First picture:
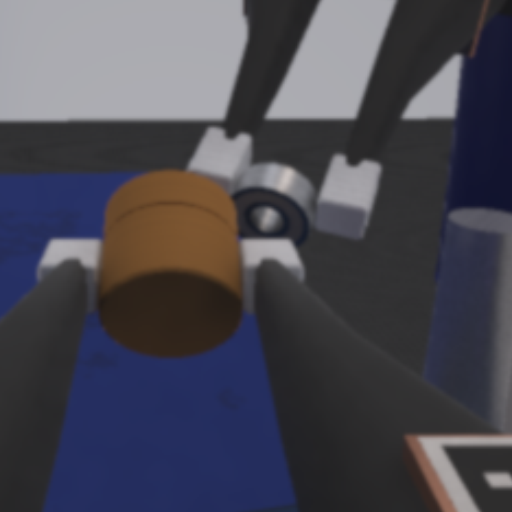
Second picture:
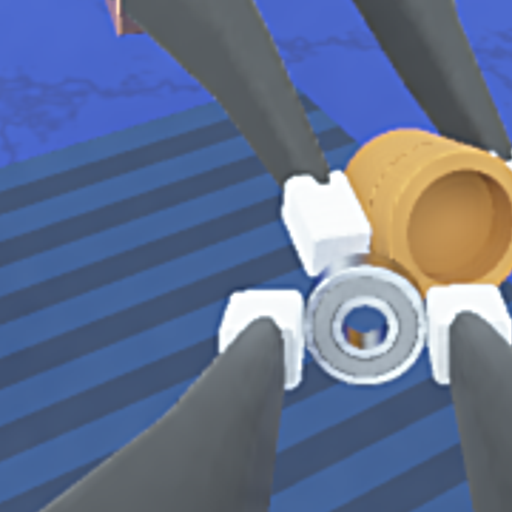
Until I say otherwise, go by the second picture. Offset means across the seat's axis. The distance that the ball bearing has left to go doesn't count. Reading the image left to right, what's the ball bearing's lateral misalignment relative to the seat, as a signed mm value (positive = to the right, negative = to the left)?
-19.2 mm
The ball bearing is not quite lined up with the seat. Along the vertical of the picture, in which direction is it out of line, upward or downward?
Downward
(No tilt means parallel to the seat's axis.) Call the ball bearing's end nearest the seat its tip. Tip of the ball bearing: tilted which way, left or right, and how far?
20.5° to the right
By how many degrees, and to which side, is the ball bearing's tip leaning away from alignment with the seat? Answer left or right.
20.5 degrees, right
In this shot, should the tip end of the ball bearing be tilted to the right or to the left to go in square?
It should be tilted to the left.
